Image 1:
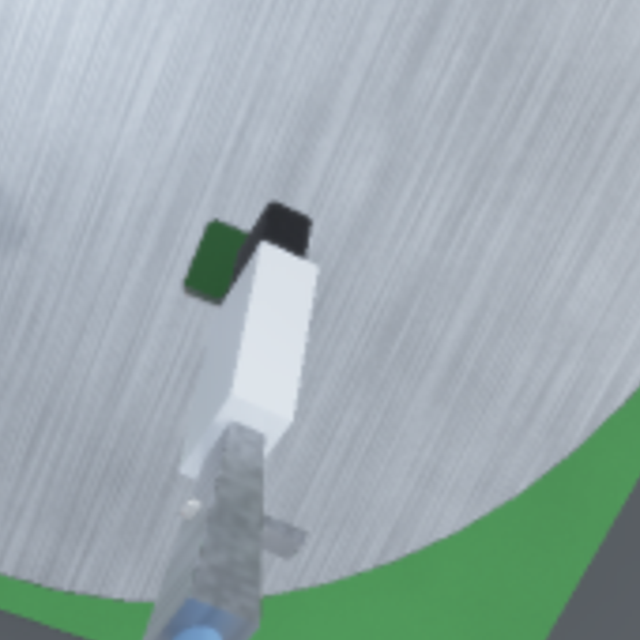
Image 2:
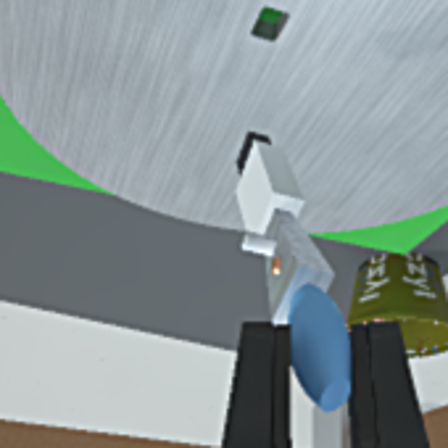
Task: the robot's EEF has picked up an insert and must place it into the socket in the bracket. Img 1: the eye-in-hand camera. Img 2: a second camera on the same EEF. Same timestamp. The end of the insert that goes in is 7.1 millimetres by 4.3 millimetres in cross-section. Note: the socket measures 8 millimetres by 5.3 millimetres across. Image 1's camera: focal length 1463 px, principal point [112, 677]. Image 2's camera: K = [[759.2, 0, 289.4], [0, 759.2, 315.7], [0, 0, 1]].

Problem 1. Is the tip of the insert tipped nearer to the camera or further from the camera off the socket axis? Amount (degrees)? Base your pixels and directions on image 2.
30° further
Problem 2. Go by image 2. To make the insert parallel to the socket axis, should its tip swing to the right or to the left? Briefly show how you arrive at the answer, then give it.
Tip at [252, 149]
50 mm back along its center line: [309, 319]
If it were straight, that would be at [239, 415]
The difference has a component of 60.8 px to the right
At about 6.81 px/mm, that's 60.8 / 6.81 = 8.9 mm
Its back end leans asin(8.9 / 50) = 10° that way, so its tip points to the left
Final answer: right
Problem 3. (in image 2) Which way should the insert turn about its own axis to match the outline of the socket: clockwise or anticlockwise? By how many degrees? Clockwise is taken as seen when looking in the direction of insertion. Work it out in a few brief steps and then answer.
Across its tip, its midline runs from [241, 146] to [263, 152]
Matched to the socket, that would run from [241, 147] to [263, 152]
So it's rolled about 2° clockwise
Final answer: 2° anticlockwise
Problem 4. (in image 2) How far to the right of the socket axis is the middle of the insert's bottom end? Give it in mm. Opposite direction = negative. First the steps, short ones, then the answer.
Tip at [252, 149], socket at [269, 25]
Gap along the axis ≈ 22.7 mm
Pushed straight in, it lands at [256, 50]
Its miss has a component of 11.9 px to the left
Scale that way ≈ 5.25 px/mm
Offset = 11.9 / 5.25 = 2.3 mm
Final answer: -2.3
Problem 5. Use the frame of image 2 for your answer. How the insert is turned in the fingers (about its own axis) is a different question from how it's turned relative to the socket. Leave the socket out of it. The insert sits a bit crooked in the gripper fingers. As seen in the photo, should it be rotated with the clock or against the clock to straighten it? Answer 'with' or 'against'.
against
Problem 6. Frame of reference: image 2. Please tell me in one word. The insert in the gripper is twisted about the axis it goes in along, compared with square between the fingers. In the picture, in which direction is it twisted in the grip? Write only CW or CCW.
CW
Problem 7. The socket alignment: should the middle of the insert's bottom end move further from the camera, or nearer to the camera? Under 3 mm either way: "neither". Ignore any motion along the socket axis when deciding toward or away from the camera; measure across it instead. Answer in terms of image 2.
nearer
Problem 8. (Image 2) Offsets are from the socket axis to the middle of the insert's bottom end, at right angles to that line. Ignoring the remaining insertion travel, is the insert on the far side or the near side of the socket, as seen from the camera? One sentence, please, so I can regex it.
It is on the far side.
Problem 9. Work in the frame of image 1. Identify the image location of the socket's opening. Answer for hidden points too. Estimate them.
[218, 264]
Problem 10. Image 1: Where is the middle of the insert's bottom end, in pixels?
[274, 235]
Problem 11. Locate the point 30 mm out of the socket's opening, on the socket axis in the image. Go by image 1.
[249, 333]
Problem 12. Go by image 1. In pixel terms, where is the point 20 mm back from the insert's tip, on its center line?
[243, 394]
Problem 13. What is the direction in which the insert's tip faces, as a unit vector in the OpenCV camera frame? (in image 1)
[0.19, -0.81, 0.55]
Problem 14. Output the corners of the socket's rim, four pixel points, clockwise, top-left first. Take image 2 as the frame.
[263, 6], [291, 14], [275, 43], [249, 35]
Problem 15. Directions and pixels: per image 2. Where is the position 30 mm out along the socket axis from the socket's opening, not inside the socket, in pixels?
[264, 163]
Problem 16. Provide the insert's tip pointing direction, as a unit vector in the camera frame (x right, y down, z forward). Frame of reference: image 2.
[-0.19, -0.62, 0.76]
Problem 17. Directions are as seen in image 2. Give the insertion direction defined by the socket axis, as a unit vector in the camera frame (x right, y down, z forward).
[0.02, -0.93, 0.37]
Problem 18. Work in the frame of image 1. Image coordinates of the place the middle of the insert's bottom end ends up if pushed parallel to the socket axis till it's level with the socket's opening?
[247, 195]
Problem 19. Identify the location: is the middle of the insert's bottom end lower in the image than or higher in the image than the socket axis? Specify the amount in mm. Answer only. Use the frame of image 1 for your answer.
6.9 mm higher
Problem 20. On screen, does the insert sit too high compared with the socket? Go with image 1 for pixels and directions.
Yes
